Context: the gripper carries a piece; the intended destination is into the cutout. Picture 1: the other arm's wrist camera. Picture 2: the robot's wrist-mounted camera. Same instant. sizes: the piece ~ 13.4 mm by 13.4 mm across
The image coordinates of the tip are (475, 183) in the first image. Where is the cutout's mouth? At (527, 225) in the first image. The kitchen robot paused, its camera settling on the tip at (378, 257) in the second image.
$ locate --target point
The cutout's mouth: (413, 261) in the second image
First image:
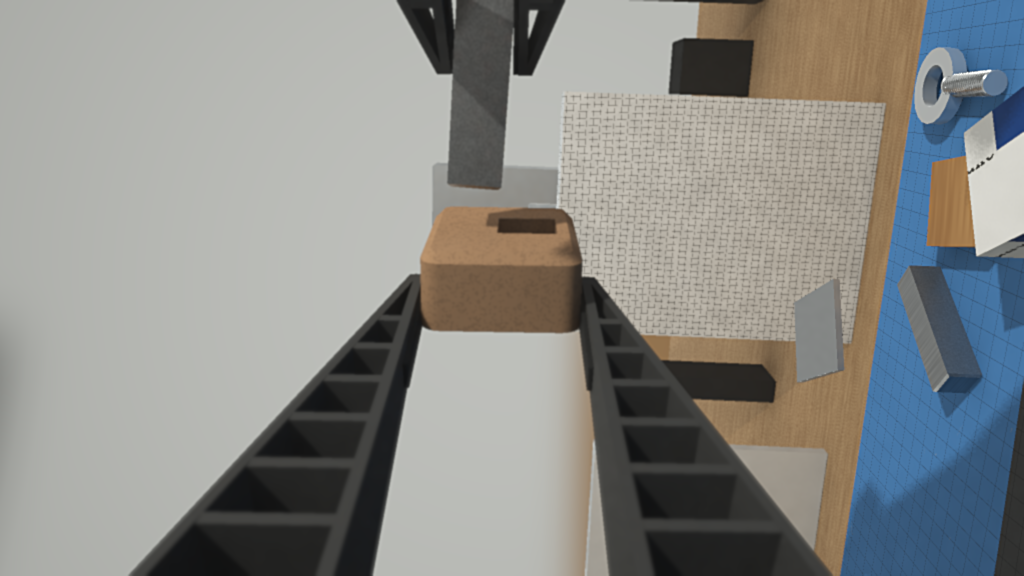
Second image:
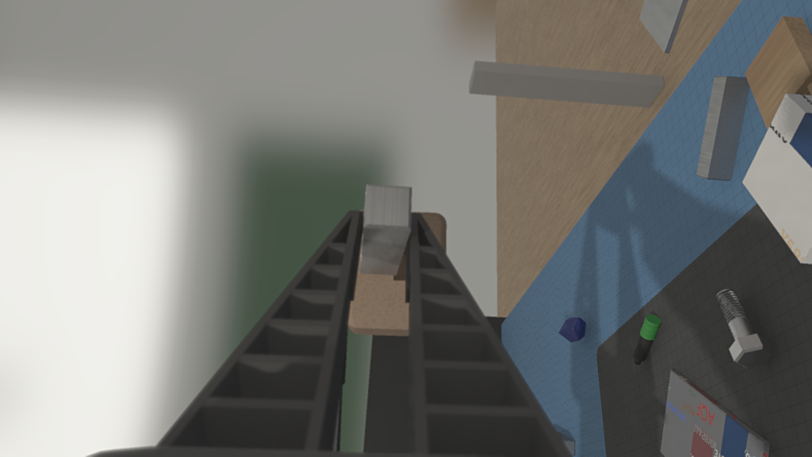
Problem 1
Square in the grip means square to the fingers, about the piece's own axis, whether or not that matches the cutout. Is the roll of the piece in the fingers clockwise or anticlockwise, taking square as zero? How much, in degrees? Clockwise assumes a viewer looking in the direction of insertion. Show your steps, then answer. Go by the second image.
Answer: Across its tip, its midline runs from (363, 256) to (394, 258)
Square in the fingers, that would run from (363, 256) to (394, 258)
So it's rolled about 0°
Final answer: 0°

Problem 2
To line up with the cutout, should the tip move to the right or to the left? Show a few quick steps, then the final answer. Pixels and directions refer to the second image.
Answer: Tip at (378, 257), cutout at (413, 261)
Gap along the axis ≈ 11.4 mm
Pushed straight in, it lands at (379, 265)
Its miss has a component of 34.7 px to the left
Scale that way ≈ 2.56 px/mm
Offset = 34.7 / 2.56 = 13.6 mm
Final answer: Right

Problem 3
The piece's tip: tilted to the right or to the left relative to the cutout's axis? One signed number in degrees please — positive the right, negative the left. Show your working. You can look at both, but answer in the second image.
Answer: Tip at (378, 257)
50 mm back along its center line: (387, 213)
If it were straight, that would be at (376, 212)
The difference has a component of 10.4 px to the right
At about 3.38 px/mm, that's 10.4 / 3.38 = 3.1 mm
Its back end leans asin(3.1 / 50) = 4° that way, so its tip points to the left
Final answer: -4

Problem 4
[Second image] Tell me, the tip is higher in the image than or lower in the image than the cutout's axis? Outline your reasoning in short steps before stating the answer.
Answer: Tip at (378, 257), cutout at (413, 261)
Gap along the axis ≈ 11.4 mm
Pushed straight in, it lands at (379, 265)
Its miss has a component of 3.9 px toward the bottom of the picture
Scale that way ≈ 2.48 px/mm
Offset = 3.9 / 2.48 = 1.6 mm
Final answer: Lower

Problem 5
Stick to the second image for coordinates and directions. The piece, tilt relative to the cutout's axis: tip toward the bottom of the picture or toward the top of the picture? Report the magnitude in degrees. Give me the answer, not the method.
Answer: 0°

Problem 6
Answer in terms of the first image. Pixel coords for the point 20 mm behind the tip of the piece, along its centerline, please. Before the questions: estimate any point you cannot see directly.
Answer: (480, 103)

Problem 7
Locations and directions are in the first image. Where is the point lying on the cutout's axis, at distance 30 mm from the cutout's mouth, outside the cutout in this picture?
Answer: (530, 109)

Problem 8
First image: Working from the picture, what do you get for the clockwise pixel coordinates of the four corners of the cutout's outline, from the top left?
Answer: (499, 217), (555, 218), (557, 233), (497, 232)

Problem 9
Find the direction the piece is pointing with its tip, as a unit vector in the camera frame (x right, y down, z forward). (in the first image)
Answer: [-0.08, 0.94, 0.33]

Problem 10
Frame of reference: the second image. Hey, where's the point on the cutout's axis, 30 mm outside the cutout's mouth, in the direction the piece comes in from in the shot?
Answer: (417, 239)

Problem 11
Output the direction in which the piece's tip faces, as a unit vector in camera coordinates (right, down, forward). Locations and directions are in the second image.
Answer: [-0.10, 0.32, 0.94]

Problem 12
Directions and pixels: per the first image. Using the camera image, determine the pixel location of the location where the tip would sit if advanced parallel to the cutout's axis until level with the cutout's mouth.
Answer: (475, 226)
